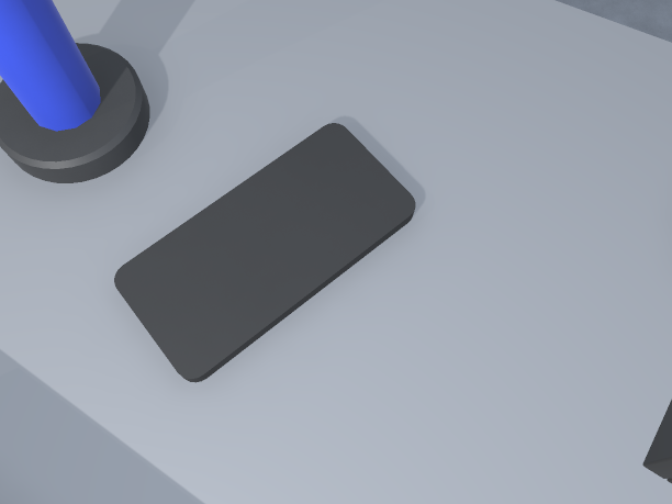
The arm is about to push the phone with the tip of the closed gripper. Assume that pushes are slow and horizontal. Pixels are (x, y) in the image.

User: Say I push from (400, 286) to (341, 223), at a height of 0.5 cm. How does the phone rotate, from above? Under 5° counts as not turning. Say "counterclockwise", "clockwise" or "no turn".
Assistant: counterclockwise
